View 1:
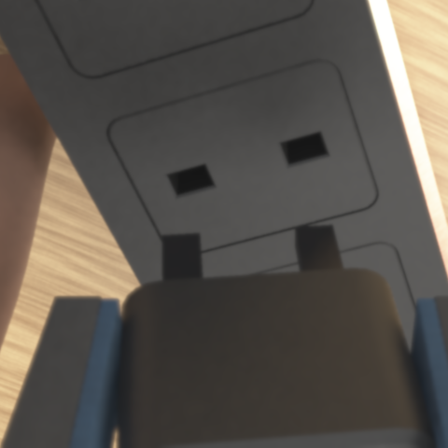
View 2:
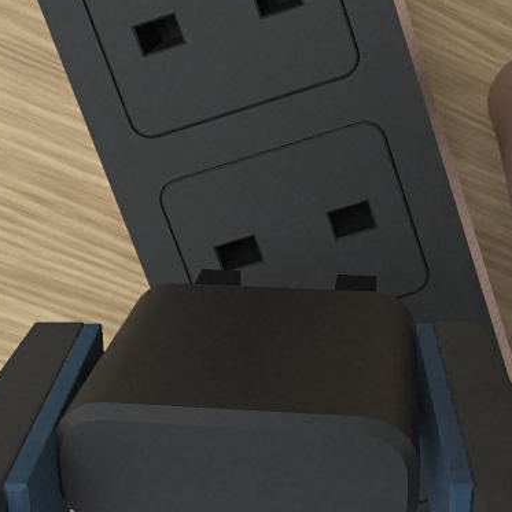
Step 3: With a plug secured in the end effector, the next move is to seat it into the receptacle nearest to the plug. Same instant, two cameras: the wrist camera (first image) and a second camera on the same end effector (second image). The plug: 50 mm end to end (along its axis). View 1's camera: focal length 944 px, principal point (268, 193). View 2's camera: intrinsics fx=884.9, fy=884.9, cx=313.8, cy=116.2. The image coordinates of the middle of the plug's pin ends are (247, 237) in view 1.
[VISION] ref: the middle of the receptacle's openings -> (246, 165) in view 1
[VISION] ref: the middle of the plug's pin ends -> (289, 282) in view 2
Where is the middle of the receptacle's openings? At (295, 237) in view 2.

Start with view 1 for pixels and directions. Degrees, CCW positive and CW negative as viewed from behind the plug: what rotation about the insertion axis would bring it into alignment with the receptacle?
18°
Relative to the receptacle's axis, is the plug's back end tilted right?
Yes
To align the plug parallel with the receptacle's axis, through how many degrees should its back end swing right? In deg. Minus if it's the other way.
-4
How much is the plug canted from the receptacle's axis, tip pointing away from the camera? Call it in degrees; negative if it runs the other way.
2
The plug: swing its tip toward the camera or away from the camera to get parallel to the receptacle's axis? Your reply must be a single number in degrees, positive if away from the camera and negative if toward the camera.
-2
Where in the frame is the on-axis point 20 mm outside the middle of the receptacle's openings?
(246, 236)
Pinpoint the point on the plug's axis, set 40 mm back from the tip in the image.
(272, 425)
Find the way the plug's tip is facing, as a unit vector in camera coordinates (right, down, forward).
[-0.10, -0.59, 0.80]
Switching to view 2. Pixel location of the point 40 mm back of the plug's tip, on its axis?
(246, 427)
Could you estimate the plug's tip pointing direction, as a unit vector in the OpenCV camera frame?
[0.10, -0.25, 0.96]
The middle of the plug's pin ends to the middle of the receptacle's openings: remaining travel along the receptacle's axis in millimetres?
20.3 mm
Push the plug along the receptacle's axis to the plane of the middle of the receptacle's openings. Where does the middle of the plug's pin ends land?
(294, 237)
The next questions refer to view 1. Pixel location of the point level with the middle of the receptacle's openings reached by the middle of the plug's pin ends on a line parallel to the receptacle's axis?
(247, 165)
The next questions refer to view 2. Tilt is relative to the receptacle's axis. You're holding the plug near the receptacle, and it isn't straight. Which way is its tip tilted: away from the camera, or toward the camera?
toward
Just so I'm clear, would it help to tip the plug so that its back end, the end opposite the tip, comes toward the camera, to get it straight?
Yes
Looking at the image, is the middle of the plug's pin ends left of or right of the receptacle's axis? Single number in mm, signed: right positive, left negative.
-0.2
